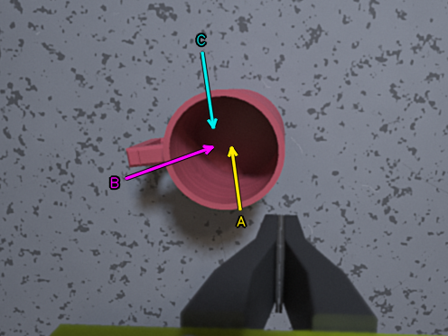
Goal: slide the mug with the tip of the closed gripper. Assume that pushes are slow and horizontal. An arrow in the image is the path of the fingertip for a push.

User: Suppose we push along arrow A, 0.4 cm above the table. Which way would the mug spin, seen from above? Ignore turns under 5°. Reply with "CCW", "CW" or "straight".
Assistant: straight
